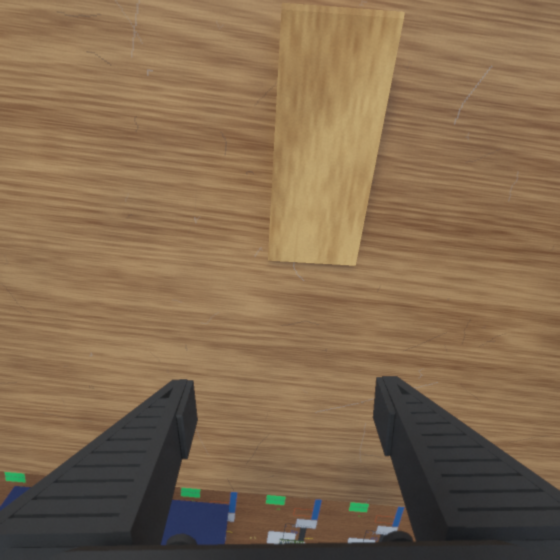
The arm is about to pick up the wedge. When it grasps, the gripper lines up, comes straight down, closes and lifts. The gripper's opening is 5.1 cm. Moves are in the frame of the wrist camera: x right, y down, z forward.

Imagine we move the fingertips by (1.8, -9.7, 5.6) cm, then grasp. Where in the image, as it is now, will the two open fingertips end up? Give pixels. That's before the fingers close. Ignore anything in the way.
(266, 131) and (387, 129)

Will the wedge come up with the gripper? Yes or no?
Yes
